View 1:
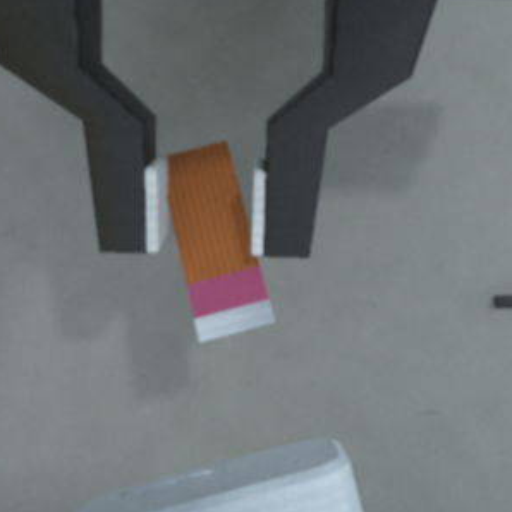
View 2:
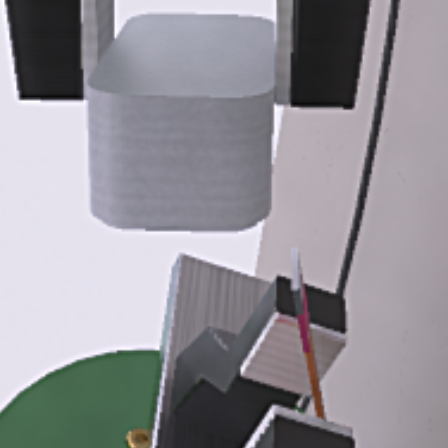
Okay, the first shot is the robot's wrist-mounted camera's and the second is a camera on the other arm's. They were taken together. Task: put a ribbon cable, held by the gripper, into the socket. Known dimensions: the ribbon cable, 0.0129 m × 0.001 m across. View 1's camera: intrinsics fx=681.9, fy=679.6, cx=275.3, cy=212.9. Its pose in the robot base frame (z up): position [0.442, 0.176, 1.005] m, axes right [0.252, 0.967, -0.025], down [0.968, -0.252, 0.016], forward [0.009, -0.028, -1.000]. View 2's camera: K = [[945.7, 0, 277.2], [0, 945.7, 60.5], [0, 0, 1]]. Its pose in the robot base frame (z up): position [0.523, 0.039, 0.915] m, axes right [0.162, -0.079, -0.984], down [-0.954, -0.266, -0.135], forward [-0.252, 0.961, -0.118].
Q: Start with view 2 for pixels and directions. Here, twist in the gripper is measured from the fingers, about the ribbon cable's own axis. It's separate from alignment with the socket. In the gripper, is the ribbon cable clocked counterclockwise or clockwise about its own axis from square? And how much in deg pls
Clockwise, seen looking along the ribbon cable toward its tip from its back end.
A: clockwise, 3 degrees

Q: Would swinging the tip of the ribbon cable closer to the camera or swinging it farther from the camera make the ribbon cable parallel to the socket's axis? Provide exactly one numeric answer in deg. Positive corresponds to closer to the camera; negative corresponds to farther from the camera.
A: 1

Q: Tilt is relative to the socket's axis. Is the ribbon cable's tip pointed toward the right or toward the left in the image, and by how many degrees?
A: Toward the left, 11°

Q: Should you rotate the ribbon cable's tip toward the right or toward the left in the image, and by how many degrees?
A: Toward the right, 11°

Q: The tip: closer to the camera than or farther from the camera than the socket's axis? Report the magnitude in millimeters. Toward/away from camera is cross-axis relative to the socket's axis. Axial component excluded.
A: farther, 15 mm

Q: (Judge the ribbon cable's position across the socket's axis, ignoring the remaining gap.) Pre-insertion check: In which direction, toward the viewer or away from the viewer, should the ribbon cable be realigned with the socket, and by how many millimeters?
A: Toward the viewer, 15 mm
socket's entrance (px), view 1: (167,482)
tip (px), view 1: (237,332)
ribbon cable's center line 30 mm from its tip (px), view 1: (197,170)
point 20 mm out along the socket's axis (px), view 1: (137,349)
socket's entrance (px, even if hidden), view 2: (227,187)
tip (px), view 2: (295,267)
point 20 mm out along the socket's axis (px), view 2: (225,331)
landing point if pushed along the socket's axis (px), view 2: (299,147)
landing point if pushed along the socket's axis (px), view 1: (264,443)
